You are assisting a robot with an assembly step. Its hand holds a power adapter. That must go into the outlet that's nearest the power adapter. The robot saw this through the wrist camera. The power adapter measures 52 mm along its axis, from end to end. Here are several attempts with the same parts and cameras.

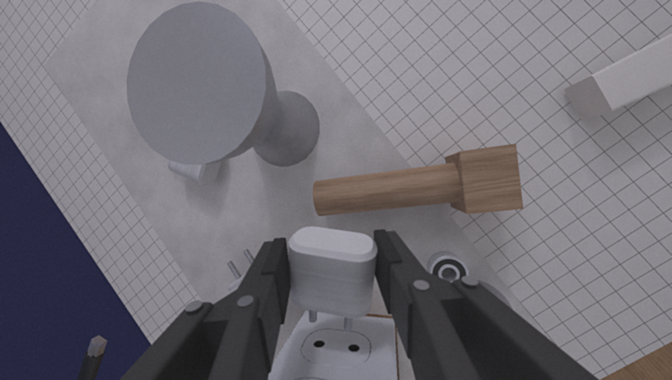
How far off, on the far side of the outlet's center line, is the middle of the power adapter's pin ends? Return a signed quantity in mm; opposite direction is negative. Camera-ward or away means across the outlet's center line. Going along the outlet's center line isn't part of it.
-1.7

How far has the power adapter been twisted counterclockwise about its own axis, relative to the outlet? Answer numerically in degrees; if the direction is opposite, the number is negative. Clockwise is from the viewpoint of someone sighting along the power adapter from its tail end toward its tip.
-1

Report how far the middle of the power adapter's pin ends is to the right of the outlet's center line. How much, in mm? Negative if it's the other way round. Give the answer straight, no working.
-3.1

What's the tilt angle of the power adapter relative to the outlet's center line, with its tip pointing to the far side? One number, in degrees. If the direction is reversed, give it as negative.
18
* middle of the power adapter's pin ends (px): [330, 323]
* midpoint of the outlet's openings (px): [336, 345]
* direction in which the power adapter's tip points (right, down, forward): [-0.04, 0.93, 0.35]
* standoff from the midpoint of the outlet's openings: 13.3 mm

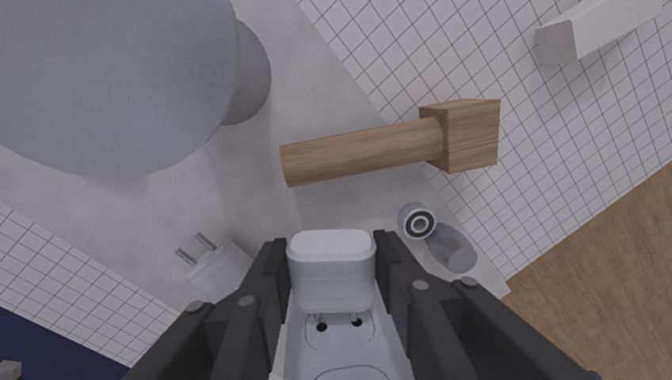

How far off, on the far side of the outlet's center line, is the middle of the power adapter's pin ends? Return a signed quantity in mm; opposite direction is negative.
1.7

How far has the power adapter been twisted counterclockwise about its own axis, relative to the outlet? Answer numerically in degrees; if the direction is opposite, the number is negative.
-8

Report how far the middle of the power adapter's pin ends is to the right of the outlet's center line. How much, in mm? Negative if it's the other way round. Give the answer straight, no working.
-1.7

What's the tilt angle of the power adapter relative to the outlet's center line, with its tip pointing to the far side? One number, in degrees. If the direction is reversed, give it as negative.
5
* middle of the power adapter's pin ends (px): [335, 318]
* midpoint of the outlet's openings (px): [339, 324]
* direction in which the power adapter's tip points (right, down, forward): [0.04, 0.90, 0.43]
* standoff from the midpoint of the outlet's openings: 2.3 mm

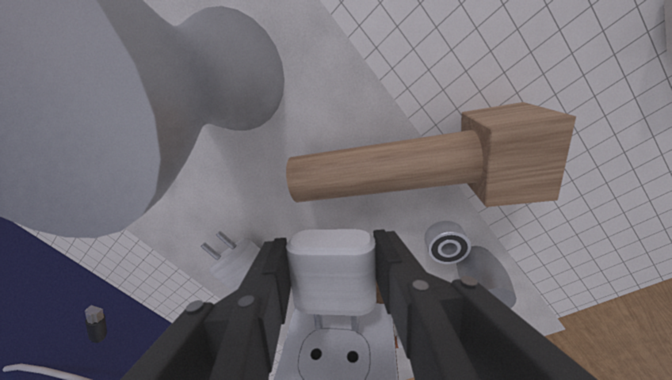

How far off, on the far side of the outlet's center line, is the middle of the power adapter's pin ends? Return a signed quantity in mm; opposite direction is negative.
6.2

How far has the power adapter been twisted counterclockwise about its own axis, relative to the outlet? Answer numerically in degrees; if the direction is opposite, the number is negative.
0

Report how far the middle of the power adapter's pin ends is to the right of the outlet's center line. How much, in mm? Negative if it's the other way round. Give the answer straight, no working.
3.2

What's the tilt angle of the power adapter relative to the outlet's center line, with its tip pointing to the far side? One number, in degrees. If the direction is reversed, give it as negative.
-10
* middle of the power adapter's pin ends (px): [337, 328]
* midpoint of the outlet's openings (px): [334, 355]
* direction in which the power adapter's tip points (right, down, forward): [0.06, 0.96, 0.28]
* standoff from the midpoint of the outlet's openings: 12.1 mm

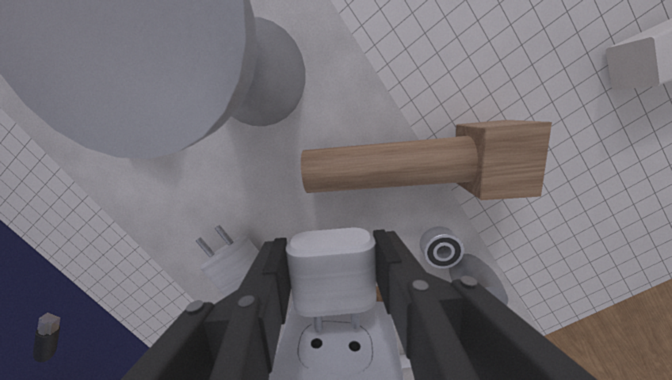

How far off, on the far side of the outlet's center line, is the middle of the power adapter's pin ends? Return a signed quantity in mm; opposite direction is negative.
5.9

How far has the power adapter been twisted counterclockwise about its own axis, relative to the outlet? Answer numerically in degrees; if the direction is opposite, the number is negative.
7

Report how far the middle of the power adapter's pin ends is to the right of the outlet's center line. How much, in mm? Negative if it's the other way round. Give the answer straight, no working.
0.6

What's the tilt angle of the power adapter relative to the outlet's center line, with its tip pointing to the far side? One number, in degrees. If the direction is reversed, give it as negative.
-1
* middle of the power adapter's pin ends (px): [337, 328]
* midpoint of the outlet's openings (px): [335, 344]
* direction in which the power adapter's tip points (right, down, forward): [0.06, 0.96, 0.28]
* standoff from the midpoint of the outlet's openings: 4.4 mm

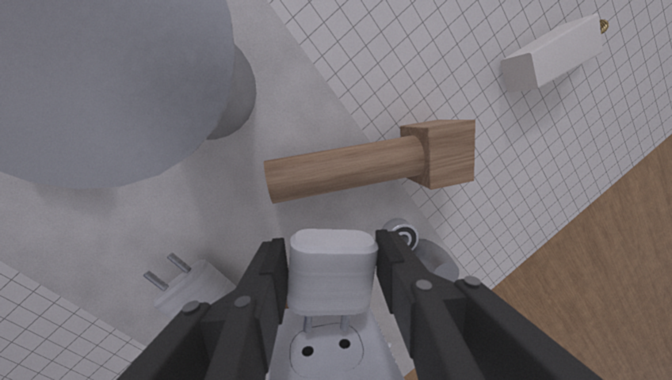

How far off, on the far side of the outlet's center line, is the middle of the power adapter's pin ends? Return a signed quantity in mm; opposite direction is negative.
3.0

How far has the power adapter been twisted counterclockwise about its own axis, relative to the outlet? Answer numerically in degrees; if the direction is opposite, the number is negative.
-3

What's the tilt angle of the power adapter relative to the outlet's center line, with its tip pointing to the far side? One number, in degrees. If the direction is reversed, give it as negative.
-1
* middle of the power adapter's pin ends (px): [325, 329]
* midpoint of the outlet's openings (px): [326, 347]
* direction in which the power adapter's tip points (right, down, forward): [-0.09, 0.96, 0.25]
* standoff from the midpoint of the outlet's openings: 8.1 mm

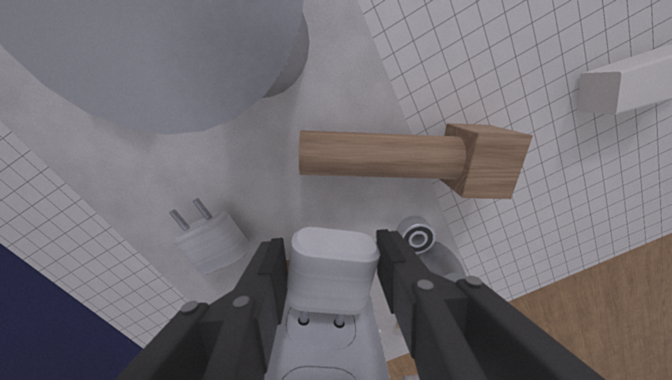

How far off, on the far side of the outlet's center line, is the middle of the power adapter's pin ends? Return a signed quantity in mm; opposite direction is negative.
0.2

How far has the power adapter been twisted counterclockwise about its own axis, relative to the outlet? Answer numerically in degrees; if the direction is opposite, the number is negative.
0

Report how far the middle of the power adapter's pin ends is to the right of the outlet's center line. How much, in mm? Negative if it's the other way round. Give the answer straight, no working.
-0.1

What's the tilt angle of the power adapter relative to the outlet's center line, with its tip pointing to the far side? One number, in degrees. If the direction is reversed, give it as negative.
0
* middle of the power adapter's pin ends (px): [321, 321]
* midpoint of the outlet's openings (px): [321, 322]
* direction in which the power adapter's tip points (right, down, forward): [-0.16, 0.91, 0.37]
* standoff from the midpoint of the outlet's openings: 0.2 mm

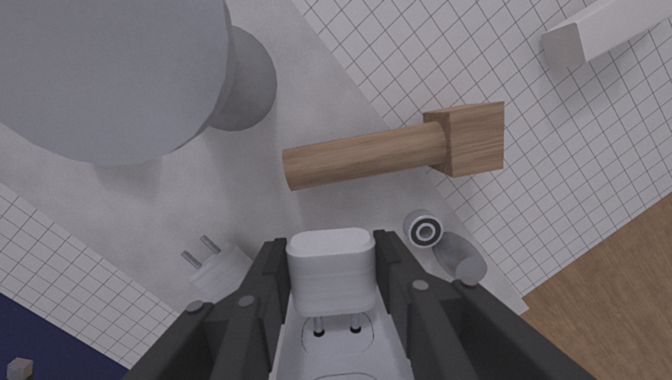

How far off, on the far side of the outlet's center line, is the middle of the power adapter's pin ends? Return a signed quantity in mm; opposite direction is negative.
0.0

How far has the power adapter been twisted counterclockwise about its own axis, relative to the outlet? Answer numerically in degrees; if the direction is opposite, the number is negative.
0

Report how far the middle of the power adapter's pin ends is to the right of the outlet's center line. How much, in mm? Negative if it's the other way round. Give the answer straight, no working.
0.0

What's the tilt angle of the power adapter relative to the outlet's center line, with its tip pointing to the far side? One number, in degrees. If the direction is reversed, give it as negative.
0
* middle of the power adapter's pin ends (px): [337, 328]
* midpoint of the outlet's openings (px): [337, 330]
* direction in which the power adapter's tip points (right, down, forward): [0.06, 0.96, 0.28]
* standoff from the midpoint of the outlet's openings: 1.7 mm
